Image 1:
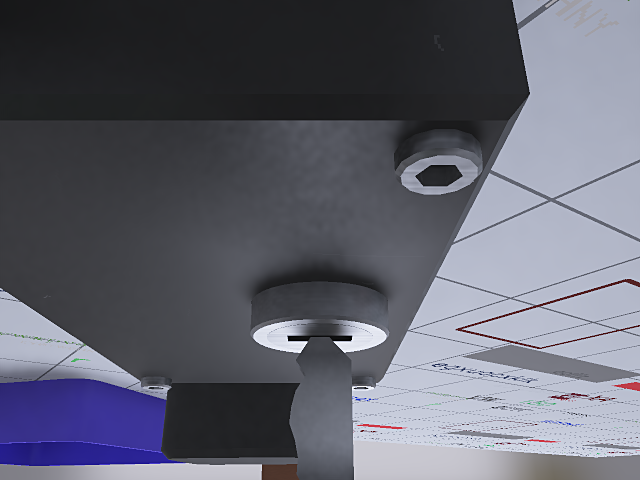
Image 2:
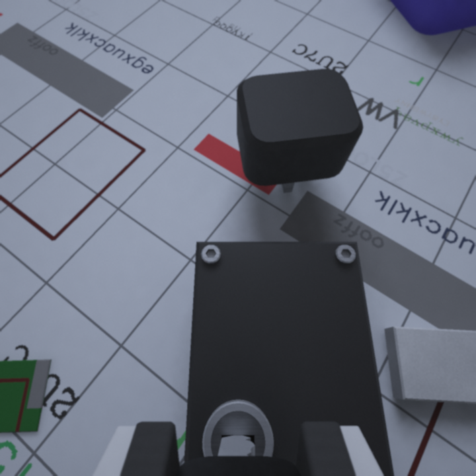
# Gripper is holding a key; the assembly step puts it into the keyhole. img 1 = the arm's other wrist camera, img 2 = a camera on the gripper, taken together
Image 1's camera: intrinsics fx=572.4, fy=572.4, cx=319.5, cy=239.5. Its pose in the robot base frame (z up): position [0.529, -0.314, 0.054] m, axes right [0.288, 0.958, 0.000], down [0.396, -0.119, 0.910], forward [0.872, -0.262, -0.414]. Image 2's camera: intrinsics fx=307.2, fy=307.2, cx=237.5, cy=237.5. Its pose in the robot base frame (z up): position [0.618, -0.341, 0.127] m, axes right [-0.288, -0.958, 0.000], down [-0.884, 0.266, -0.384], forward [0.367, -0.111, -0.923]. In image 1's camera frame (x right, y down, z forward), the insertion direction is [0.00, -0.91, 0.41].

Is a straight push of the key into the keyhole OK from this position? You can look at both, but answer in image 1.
Yes. It's lined up and straight, so slide it straight in.
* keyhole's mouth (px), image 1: (319, 338)
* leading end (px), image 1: (319, 339)
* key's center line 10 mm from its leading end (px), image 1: (319, 417)
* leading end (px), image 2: (238, 441)
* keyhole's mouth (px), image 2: (238, 441)
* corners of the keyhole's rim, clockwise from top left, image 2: (221, 434), (254, 434), (254, 448), (221, 448)
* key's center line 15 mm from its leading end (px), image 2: (238, 457)
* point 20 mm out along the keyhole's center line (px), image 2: (238, 465)
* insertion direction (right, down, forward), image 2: [0.00, 0.38, 0.92]
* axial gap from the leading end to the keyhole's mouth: 0.0002 m
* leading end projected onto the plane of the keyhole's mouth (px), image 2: (238, 441)
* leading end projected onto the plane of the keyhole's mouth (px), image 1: (319, 338)
